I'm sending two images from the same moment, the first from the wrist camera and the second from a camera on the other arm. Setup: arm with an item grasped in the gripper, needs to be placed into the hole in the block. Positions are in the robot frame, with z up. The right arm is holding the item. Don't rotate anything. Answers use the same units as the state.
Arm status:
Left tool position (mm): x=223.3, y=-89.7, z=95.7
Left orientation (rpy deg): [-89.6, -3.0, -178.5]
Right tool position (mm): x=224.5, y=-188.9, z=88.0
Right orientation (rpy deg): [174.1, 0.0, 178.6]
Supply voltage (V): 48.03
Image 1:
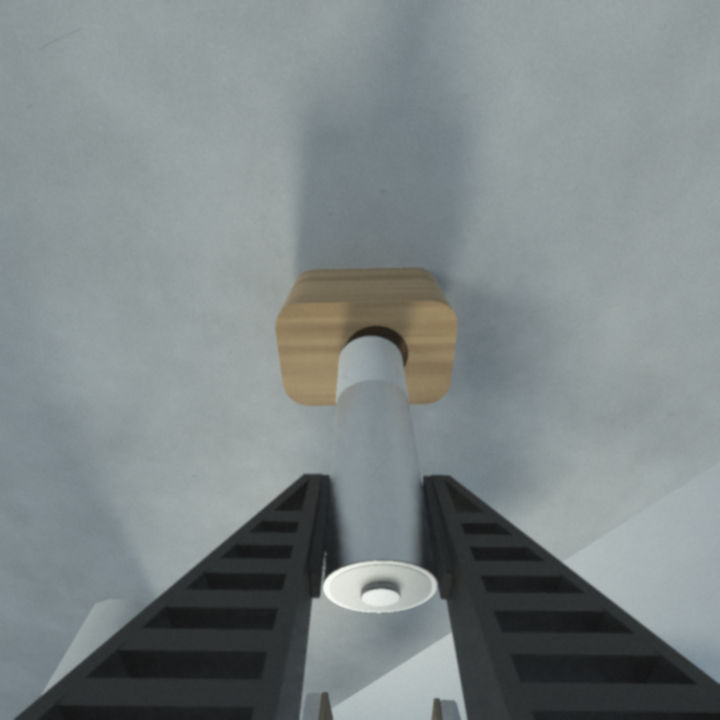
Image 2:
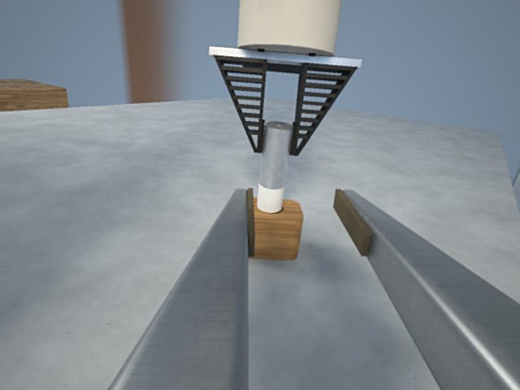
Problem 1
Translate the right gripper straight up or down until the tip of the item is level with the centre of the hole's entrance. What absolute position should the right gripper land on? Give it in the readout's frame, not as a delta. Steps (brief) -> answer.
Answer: Now at x=224.5, y=-188.9, z=88.0
Move by x=0.0, y=0.0, z=-2.0
x: 224.5 + 0.0 = 224.5
y: -188.9 + 0.0 = -188.9
z: 88.0 - 2.0 = 86.0
Final answer: x=224.5, y=-188.9, z=86.0

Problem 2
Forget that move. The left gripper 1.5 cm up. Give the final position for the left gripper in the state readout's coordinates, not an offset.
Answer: x=223.3, y=-89.7, z=110.7
